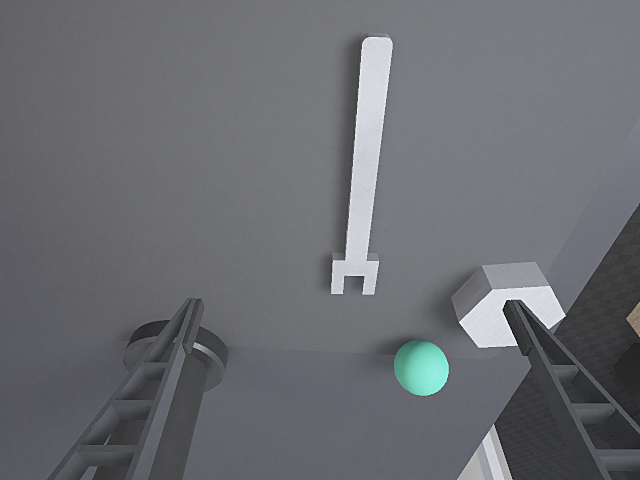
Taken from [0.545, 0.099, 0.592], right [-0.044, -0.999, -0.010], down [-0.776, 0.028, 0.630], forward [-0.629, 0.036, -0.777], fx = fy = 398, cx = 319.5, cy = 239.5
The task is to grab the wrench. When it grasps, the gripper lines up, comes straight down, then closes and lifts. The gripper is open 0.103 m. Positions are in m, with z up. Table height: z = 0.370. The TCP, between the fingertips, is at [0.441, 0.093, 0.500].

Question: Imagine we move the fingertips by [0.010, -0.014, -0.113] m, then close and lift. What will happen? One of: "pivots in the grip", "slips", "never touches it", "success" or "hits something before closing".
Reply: never touches it
